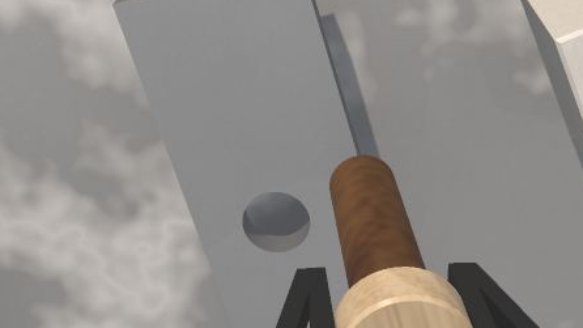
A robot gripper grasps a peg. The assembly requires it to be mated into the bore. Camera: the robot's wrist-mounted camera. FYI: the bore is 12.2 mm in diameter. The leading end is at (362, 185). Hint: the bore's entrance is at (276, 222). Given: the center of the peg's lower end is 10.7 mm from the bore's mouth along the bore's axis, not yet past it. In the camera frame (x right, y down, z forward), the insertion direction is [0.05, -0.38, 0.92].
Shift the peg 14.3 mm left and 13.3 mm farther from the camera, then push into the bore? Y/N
No. Tilt the peg's tail end 6° left, pivoting on its leading end. Then make that move, and slide it straight in.
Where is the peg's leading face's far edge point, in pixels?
(359, 214)
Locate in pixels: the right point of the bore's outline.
(310, 224)
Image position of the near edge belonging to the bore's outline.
(277, 192)
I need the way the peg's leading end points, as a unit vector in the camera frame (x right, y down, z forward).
[-0.04, -0.39, 0.92]
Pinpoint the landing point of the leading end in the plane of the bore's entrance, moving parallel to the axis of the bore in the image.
(361, 158)
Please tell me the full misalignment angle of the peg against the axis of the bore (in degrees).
6
